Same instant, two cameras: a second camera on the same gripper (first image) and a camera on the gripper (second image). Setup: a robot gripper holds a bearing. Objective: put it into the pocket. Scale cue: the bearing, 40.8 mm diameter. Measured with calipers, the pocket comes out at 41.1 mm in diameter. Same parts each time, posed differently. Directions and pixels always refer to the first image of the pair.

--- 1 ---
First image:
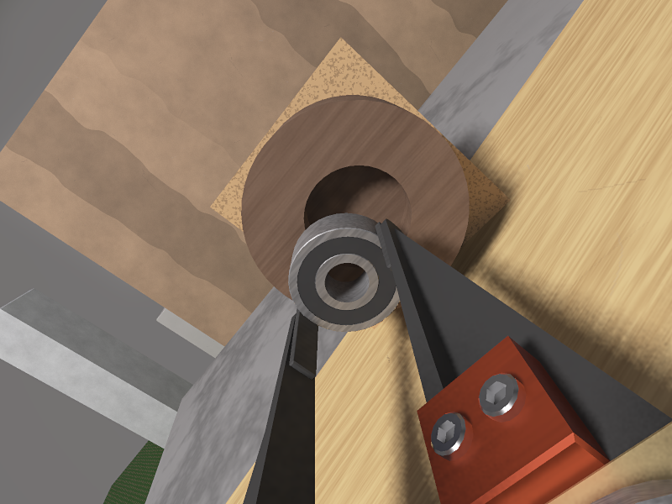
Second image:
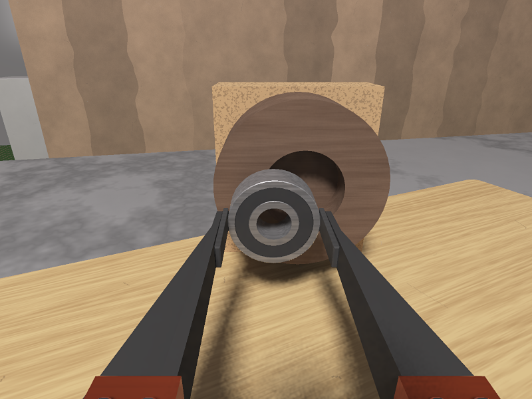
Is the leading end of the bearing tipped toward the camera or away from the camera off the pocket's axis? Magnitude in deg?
0°

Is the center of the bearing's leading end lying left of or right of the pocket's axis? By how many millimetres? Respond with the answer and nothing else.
6.8 mm left
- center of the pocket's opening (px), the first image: x=357, y=218

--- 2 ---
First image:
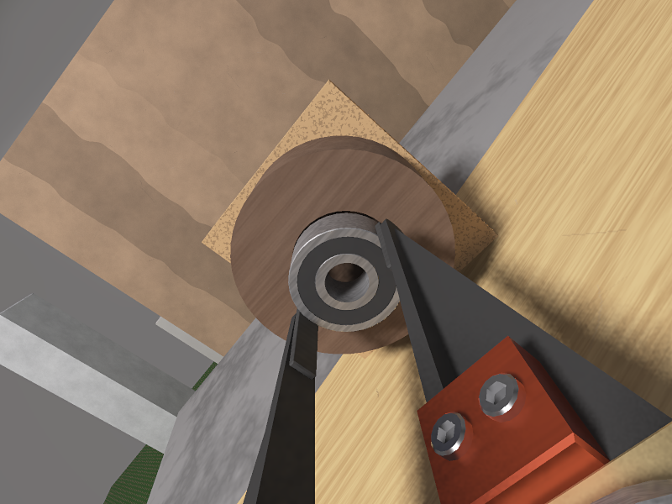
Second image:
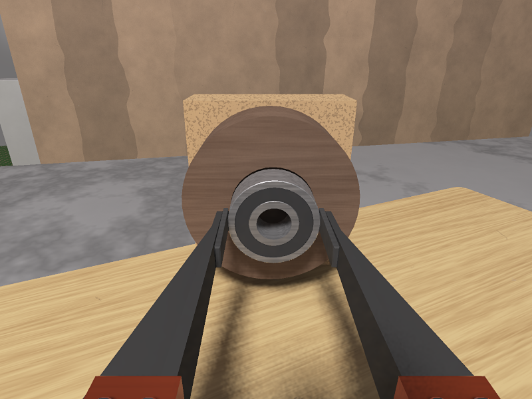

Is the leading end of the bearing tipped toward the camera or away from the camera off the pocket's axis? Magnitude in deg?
0°

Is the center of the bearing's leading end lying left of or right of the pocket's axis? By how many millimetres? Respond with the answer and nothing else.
0.0 mm
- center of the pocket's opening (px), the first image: x=345, y=261

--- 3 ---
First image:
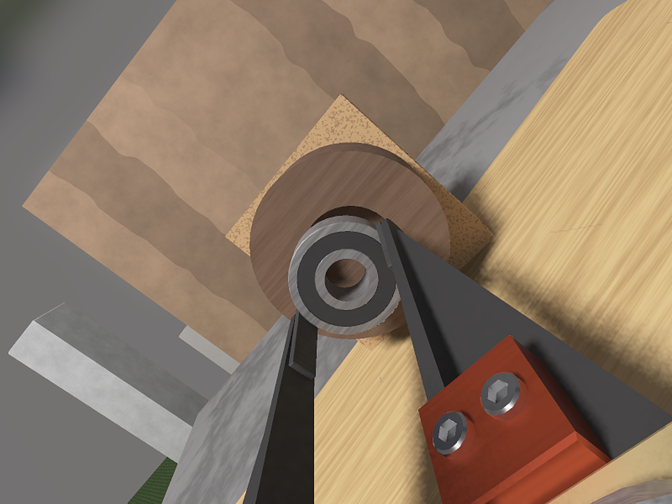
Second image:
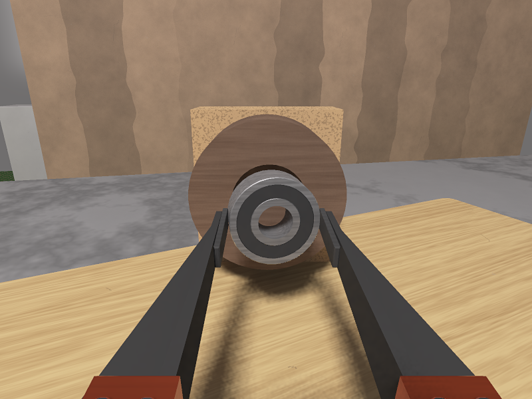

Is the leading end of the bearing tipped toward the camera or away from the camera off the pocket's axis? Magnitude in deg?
8° away

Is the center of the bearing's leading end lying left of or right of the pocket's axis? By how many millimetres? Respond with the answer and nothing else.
2.1 mm left
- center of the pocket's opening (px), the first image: x=350, y=251

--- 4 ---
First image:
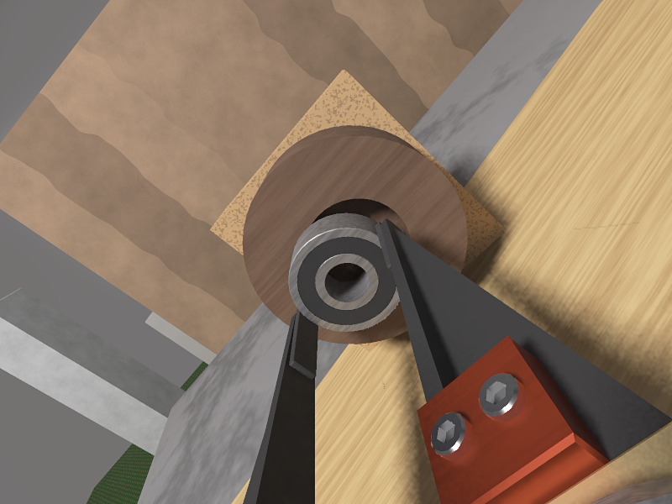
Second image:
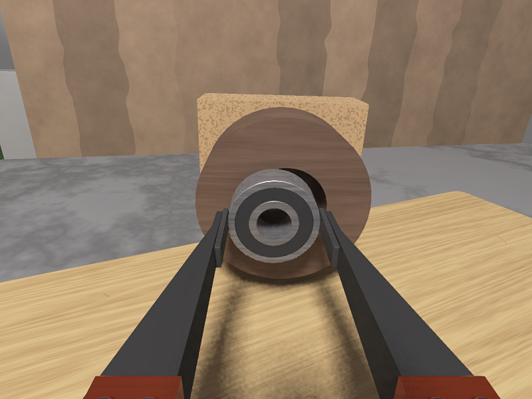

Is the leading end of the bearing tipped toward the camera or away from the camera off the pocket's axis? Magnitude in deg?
0°

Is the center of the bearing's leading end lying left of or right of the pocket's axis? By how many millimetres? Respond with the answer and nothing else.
5.4 mm left
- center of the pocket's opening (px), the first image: x=357, y=249

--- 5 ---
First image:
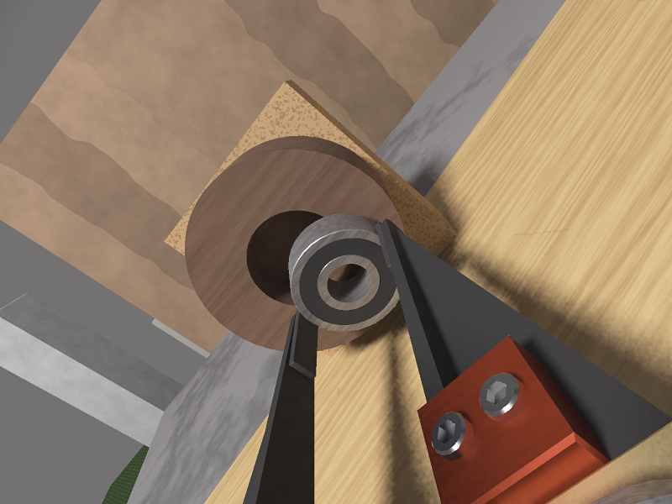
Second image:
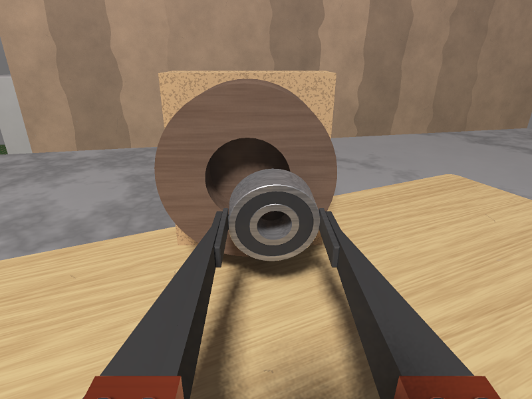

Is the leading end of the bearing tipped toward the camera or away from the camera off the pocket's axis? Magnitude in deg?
1° toward

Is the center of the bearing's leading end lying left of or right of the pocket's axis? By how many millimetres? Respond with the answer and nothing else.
16.7 mm right
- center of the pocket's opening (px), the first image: x=298, y=260

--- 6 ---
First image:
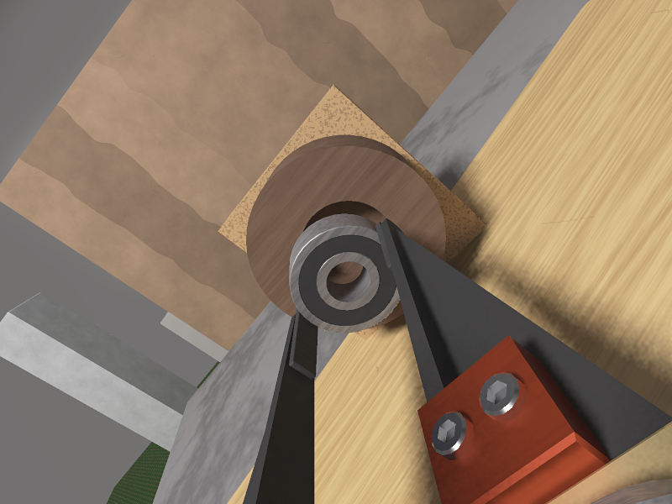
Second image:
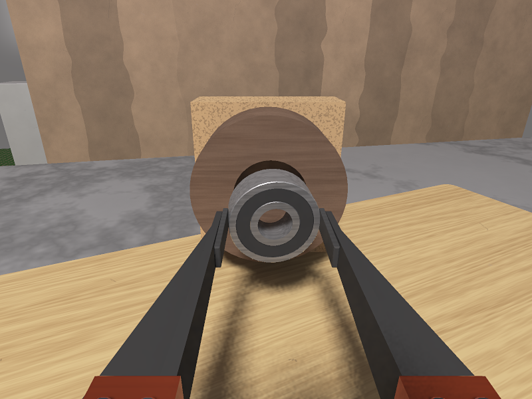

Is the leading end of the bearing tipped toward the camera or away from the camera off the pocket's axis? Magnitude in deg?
3° away

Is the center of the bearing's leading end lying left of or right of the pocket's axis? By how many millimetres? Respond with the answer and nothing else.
2.6 mm left
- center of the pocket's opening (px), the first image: x=348, y=246
